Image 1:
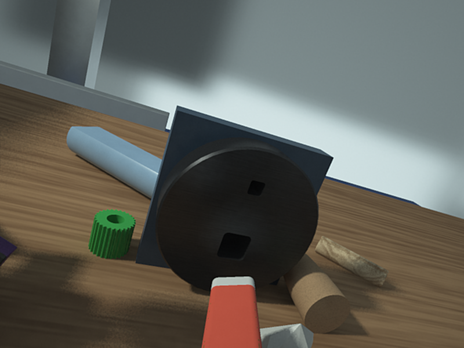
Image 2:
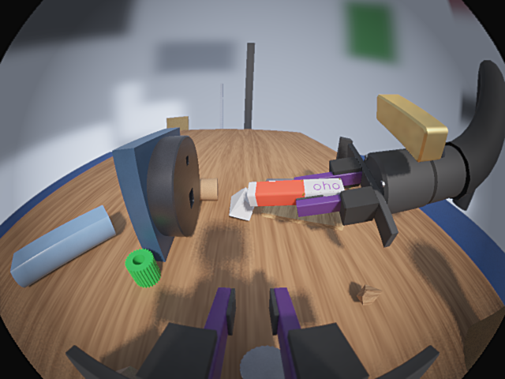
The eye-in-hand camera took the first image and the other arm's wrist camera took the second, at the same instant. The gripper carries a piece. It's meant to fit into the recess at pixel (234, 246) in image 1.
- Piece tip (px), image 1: [233, 296]
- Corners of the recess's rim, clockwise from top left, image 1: [224, 231], [252, 237], [242, 261], [215, 256]
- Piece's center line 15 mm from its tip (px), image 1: [233, 320]
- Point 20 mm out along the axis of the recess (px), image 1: [241, 269]
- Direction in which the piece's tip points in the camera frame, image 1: [0.01, -0.12, 0.99]
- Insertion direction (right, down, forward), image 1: [-0.18, -0.35, 0.92]
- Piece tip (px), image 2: [250, 194]
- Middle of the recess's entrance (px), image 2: [191, 198]
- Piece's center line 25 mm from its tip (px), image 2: [279, 193]
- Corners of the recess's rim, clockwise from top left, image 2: [192, 186], [194, 201], [191, 210], [188, 194]
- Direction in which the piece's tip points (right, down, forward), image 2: [-0.98, 0.04, 0.21]
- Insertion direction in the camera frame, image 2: [-1.00, 0.01, -0.10]
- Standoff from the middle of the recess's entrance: 55.4 mm
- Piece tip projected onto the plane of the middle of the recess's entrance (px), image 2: [186, 194]
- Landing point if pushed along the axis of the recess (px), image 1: [215, 224]
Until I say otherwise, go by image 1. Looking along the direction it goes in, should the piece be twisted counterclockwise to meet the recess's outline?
No.
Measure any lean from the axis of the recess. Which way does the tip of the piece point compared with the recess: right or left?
Right
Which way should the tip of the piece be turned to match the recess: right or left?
Left
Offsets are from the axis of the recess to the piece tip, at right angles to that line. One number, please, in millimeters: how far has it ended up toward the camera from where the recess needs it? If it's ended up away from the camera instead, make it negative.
+18.1 mm
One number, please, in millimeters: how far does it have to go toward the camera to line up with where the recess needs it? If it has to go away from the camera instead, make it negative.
-18.1 mm
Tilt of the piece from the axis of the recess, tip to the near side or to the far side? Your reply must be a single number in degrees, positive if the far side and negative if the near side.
16
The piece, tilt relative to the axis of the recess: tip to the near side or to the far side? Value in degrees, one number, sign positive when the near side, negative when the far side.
-16
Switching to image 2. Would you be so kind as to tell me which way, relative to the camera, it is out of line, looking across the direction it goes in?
Toward the camera
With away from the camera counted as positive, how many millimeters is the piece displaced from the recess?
-19.0 mm
